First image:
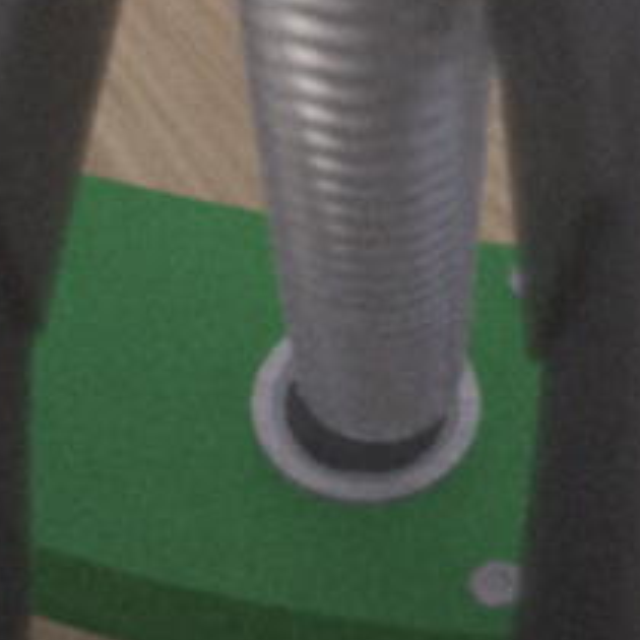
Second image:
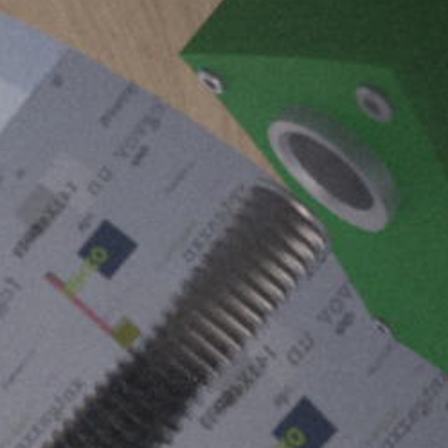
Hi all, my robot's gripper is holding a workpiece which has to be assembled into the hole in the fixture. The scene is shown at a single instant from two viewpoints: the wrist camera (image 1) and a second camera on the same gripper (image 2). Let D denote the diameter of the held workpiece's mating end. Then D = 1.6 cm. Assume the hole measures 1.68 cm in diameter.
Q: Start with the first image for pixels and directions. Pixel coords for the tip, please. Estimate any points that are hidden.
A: (380,375)
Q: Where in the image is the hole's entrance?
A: (366,402)
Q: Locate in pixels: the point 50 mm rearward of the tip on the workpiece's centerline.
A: (369,73)
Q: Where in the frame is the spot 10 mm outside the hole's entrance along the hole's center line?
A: (368,367)
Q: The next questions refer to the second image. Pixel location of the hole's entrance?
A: (326,176)
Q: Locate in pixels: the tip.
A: (293,211)
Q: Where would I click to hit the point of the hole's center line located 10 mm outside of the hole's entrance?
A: (291,222)
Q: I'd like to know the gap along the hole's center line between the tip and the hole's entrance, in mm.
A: 8.7 mm
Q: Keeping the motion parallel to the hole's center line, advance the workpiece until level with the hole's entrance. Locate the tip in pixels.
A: (323,171)
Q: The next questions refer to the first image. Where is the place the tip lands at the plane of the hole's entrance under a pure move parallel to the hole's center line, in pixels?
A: (377,404)
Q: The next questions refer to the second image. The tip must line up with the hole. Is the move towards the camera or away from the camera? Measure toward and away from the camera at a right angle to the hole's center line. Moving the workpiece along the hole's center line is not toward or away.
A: away
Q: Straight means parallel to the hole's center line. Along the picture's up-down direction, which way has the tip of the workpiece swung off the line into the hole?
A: Upward
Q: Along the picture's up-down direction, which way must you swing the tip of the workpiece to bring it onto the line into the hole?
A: Downward
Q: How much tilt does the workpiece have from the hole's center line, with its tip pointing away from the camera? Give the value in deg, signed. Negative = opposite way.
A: -2
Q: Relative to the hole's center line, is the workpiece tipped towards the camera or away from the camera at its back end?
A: away
